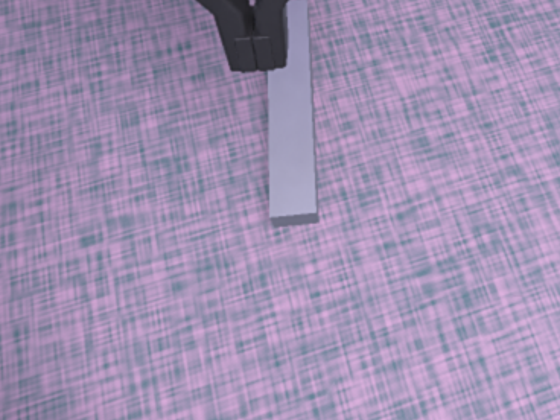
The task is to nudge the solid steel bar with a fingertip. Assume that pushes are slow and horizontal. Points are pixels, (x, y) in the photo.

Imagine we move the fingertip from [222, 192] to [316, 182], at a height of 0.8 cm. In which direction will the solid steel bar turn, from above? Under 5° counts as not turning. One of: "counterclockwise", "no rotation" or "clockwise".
counterclockwise
